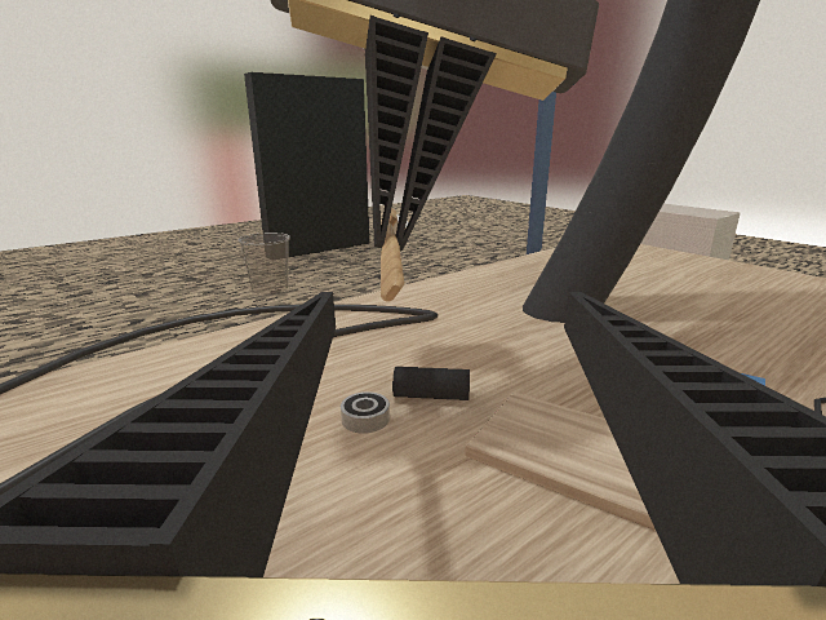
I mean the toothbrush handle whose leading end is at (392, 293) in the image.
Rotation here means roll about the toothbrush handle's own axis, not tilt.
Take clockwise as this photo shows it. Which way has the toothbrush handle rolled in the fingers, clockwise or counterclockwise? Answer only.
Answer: Clockwise
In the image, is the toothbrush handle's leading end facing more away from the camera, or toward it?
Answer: Toward
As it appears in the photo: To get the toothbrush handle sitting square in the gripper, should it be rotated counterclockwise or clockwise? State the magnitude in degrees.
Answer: Counterclockwise, 22 degrees
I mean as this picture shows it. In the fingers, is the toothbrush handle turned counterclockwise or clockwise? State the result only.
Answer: Clockwise
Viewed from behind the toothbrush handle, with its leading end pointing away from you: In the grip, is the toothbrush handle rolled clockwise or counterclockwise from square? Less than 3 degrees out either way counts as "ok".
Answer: Counterclockwise
